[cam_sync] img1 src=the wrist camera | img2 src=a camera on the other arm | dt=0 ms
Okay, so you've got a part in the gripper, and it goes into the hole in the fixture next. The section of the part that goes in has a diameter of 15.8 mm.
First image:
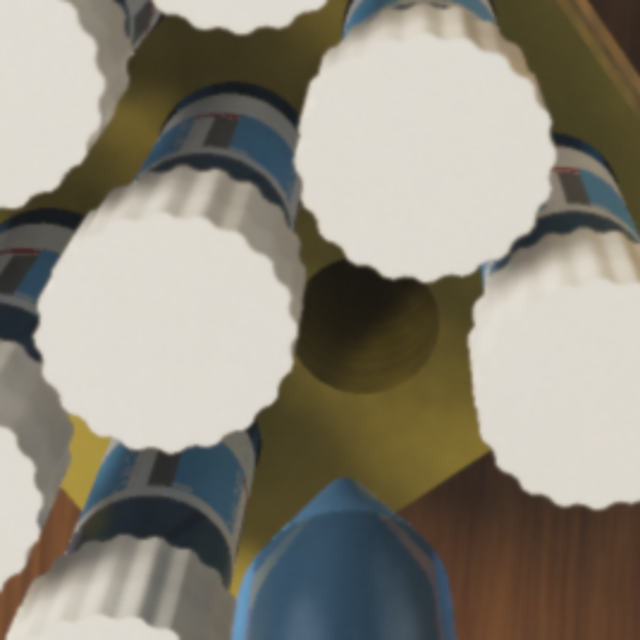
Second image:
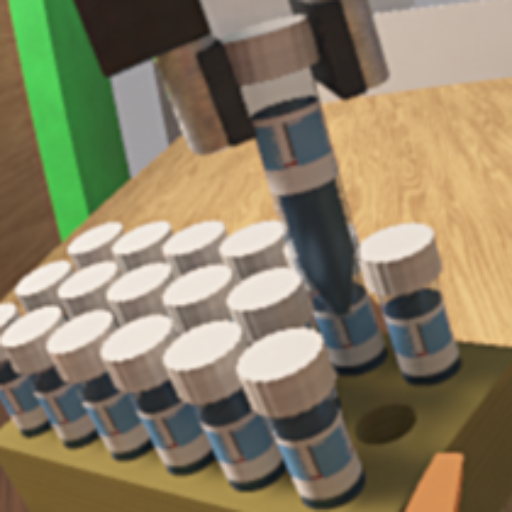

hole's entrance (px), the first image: (364, 325)
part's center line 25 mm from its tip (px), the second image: (315, 218)
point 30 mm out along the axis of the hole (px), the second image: (351, 325)
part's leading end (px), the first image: (344, 499)
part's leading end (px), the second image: (344, 314)
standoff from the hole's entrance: 32.8 mm
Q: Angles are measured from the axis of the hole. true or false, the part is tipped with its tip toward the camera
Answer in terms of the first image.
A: false
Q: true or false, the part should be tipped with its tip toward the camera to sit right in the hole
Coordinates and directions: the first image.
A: true
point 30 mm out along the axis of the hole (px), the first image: (353, 492)
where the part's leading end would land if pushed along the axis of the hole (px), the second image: (381, 422)
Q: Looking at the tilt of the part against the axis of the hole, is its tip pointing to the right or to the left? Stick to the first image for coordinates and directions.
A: left
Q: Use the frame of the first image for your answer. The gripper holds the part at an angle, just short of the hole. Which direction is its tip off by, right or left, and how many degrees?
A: Left, 2.5 degrees
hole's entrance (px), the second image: (385, 424)
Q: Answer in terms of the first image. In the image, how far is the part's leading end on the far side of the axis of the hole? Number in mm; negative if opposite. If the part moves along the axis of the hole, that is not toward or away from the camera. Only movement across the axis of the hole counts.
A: -1.2
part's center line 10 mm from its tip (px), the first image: (344, 574)
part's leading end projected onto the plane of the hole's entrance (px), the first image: (358, 315)
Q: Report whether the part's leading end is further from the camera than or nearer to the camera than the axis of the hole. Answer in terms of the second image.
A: further
